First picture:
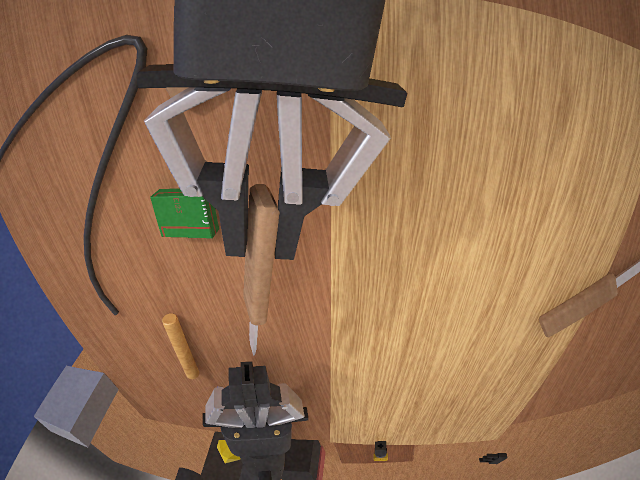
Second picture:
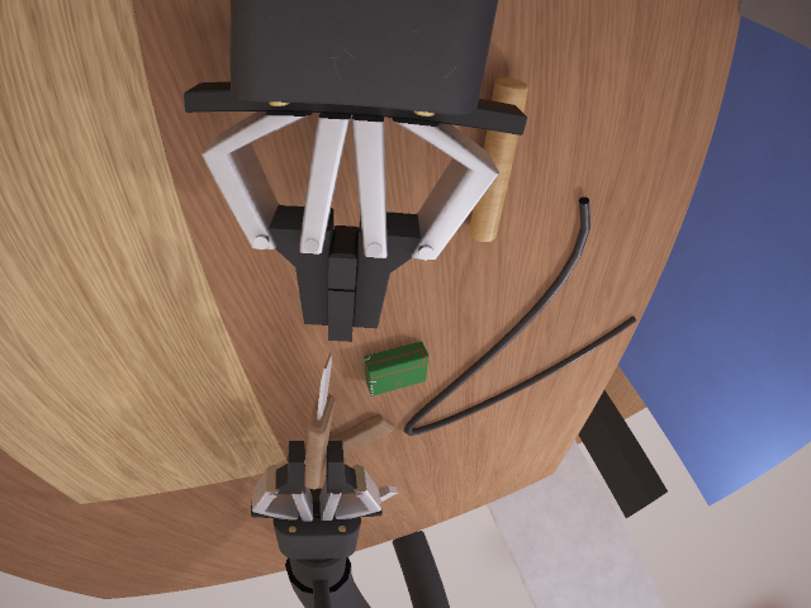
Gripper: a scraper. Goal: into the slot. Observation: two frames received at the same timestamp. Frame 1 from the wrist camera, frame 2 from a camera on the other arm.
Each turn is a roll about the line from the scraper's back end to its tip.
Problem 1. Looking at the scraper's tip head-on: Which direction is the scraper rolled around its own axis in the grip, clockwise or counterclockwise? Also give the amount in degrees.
Clockwise, 16°

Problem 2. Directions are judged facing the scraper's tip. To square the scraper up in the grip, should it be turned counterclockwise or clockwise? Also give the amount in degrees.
Counterclockwise, 16°

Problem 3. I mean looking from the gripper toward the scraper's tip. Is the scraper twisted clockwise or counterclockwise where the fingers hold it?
Counterclockwise

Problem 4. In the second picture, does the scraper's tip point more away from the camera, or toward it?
Toward
